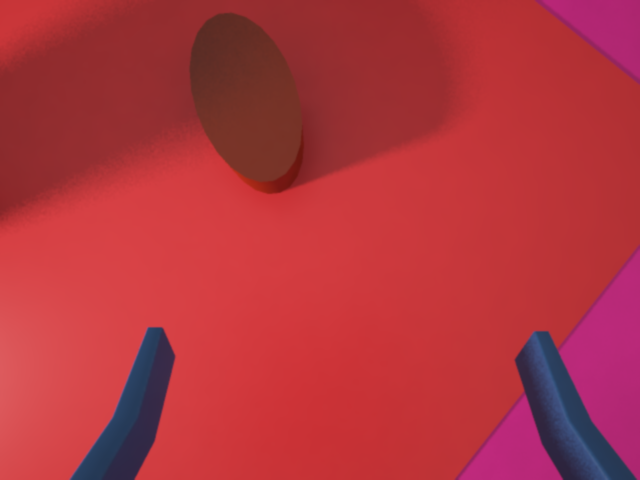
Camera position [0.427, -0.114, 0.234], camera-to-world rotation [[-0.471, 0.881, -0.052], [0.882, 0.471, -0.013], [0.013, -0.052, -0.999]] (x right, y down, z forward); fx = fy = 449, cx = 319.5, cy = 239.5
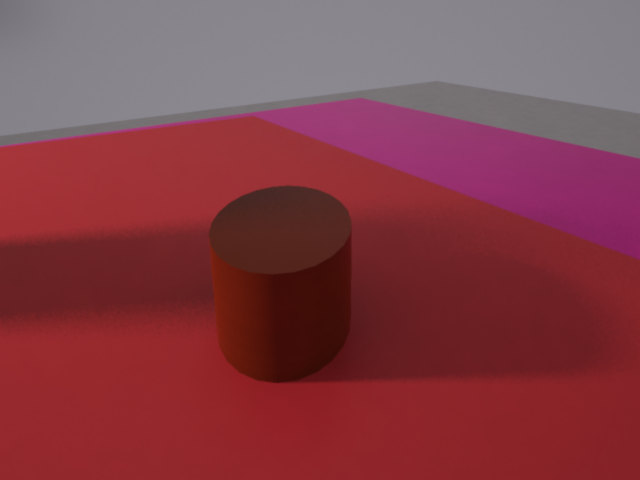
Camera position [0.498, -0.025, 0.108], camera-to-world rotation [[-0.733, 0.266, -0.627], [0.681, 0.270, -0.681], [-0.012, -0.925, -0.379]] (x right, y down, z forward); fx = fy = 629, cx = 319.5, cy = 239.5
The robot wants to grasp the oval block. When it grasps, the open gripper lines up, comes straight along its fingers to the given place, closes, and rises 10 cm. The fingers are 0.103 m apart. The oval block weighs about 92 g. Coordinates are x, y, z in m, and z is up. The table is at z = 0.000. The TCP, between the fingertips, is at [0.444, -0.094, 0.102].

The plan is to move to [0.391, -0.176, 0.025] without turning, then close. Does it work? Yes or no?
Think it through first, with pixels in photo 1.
Open fingertips: [124, 130] and [343, 134]
Their height above the table: 0.025 m
Way in: clear.
The fingers overlap it by 0.025 m from their tips.
Width at the pads: 0.045 m
Once gripped, the pads press on it about 10° from head-on.
Weight: about 92 g
Center of mass: [251, 109]
The pads can hold that.
Answer: Yes

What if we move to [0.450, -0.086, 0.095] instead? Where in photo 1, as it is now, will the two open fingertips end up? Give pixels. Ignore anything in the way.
[188, 370] and [526, 373]

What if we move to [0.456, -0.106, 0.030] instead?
[185, 326] and [414, 328]
